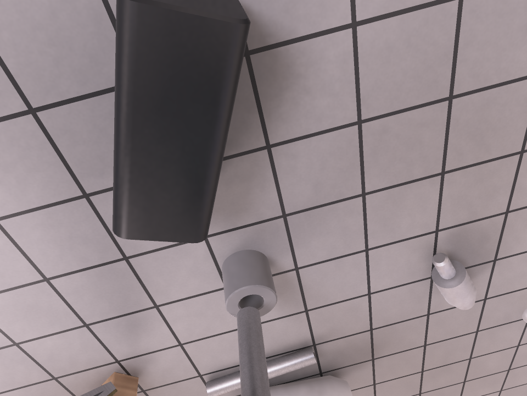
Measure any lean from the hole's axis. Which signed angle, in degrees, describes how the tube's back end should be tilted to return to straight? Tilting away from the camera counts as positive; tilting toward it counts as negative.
+11.5°

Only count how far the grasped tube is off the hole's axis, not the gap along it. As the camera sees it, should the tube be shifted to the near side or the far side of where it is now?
the far side

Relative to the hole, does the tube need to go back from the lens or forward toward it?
Back from the lens, 1.1 mm.

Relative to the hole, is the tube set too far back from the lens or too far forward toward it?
Too far forward toward the lens, 1.1 mm.

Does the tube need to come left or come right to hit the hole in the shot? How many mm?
Right, 1.6 mm

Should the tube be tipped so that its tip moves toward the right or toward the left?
Its tip should move toward the left.

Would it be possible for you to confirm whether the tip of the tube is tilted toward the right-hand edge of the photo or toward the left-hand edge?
It is tilted toward the right-hand edge.
